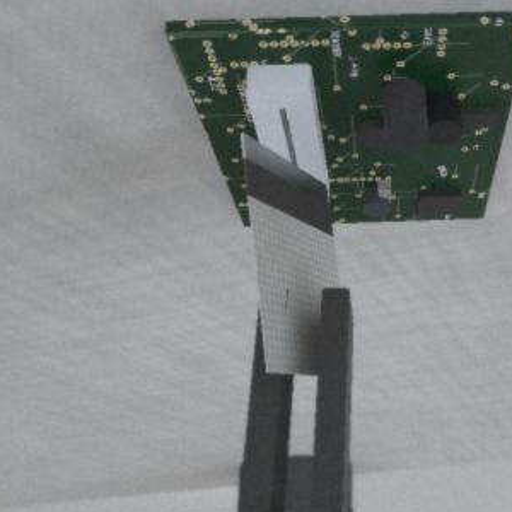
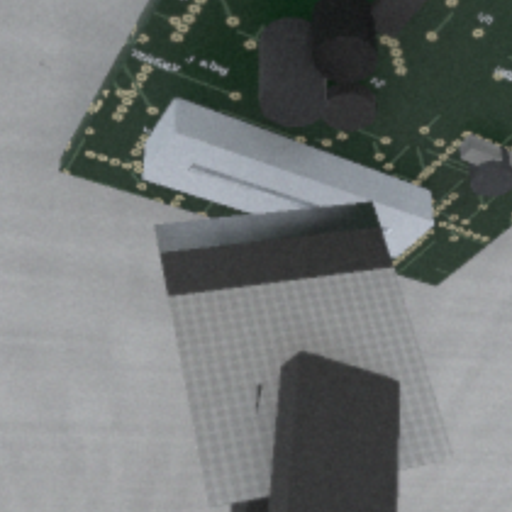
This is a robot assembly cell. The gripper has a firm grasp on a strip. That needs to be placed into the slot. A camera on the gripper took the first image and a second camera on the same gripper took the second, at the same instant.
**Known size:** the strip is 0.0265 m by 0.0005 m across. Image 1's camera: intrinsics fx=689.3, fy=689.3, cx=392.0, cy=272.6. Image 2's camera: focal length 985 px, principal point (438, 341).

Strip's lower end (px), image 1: (287, 161)
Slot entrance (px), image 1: (293, 159)
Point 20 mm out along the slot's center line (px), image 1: (290, 265)
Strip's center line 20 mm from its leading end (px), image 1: (302, 278)
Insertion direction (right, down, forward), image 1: [-0.04, -0.91, 0.42]
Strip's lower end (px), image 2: (267, 213)
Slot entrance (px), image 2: (296, 201)
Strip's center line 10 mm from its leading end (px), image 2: (284, 282)
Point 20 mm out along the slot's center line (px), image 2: (297, 344)
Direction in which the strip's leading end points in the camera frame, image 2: [-0.28, -0.85, 0.44]
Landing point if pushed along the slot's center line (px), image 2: (267, 194)
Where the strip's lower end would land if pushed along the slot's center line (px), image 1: (288, 147)
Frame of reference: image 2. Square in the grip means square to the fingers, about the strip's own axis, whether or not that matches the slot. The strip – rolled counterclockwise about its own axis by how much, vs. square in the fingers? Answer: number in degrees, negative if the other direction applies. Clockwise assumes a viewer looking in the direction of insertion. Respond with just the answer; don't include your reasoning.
22
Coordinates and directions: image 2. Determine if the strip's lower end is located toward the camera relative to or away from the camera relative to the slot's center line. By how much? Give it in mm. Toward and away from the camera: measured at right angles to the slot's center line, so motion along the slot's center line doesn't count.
Toward, 1.4 mm
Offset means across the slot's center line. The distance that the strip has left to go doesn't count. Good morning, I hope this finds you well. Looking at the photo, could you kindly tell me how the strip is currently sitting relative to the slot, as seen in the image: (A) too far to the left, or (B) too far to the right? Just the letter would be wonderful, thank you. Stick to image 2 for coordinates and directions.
A
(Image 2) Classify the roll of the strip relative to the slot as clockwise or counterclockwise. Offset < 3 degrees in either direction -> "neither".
Counterclockwise
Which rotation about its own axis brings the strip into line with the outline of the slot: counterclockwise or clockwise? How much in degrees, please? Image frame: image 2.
Clockwise, 23 degrees
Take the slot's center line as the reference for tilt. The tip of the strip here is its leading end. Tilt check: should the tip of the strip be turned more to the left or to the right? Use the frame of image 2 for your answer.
right
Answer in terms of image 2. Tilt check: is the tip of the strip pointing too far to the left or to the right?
left
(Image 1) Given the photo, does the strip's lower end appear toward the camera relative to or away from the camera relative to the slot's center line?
Toward
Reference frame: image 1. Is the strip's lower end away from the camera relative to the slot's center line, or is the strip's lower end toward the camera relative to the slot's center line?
Toward
